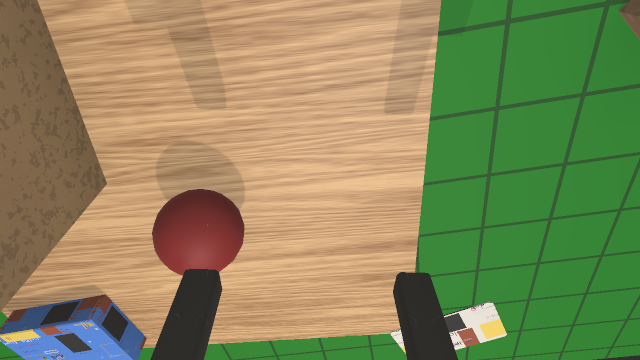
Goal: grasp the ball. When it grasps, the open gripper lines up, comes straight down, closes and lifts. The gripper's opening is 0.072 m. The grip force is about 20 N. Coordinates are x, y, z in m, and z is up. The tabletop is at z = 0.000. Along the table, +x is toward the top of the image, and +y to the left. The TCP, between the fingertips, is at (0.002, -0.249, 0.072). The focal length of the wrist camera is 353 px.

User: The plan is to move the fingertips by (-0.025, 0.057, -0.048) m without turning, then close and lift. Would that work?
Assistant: Yes

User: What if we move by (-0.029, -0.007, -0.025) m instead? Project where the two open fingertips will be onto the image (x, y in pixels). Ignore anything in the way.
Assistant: (254, 276) and (391, 278)

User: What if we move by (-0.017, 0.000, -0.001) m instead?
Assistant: (228, 301) and (388, 303)
